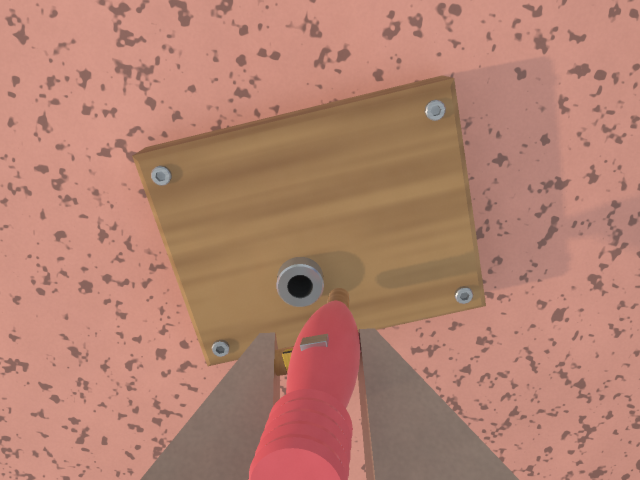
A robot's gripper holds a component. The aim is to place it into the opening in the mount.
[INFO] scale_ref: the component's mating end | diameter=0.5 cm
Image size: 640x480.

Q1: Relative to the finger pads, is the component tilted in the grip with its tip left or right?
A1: right
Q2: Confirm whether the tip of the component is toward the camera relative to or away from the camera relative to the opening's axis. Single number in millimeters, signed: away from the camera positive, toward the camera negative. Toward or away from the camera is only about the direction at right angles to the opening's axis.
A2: 3.0
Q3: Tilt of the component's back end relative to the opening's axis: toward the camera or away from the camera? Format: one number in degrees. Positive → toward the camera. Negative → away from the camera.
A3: 7
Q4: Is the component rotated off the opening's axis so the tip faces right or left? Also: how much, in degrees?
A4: right, 7°
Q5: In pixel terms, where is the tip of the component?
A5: (339, 297)
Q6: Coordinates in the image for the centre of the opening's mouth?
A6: (300, 286)
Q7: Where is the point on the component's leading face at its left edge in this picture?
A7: (328, 297)
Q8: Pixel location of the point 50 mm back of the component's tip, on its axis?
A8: (313, 411)
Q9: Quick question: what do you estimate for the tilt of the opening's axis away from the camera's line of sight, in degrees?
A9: 25°
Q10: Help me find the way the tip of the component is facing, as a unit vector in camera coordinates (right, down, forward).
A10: [0.11, -0.22, 0.97]
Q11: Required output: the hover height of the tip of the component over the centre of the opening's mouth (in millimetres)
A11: 0.8 mm
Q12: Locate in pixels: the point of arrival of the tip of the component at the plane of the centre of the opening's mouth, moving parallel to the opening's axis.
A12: (339, 296)
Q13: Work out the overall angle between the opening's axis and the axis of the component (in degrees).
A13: 10°
